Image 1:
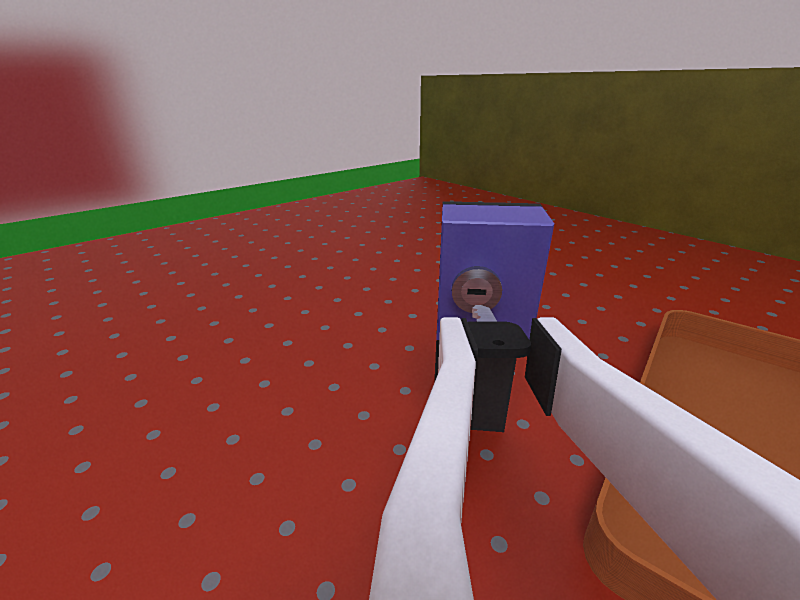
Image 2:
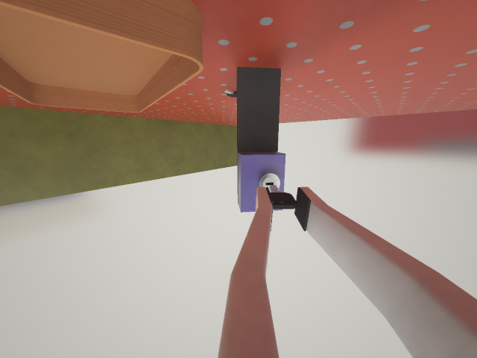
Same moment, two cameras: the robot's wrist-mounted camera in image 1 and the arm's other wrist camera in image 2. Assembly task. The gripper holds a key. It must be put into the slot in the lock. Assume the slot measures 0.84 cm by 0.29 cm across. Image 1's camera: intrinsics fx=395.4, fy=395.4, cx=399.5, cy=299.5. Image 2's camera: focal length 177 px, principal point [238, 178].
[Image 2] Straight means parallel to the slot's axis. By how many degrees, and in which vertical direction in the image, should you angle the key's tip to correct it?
8° down
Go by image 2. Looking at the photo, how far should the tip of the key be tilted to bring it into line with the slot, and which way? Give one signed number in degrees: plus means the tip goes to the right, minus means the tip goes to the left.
-6°
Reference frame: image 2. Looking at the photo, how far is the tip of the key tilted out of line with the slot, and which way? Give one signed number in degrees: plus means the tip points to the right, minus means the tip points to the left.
6°
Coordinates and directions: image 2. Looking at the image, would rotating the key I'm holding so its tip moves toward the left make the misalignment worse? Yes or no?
No
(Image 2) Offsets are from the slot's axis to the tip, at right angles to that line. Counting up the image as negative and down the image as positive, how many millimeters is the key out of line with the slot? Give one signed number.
-1.1 mm
